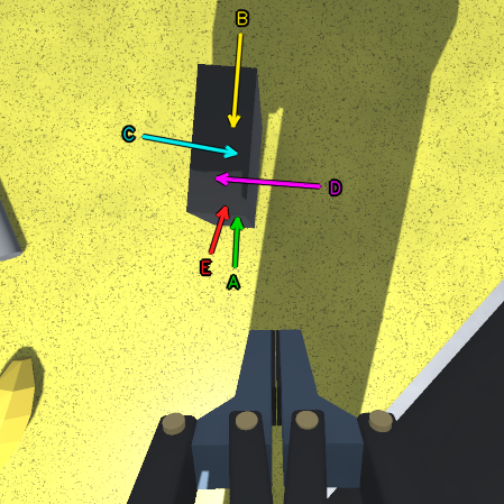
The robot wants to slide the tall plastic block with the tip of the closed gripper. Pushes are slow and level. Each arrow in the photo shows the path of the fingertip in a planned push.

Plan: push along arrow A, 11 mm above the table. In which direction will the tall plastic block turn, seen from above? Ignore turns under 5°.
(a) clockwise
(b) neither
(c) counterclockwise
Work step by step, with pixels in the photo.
The push goes from (235, 266) to (237, 219).
In the photo, it goes mostly up.
The center of mass is at (231, 161). Projected to the push's height, it's at (236, 173).
The push's line passes through the center of mass.
Pushing up, through the center of mass, slides it with almost no turn.
Answer: b
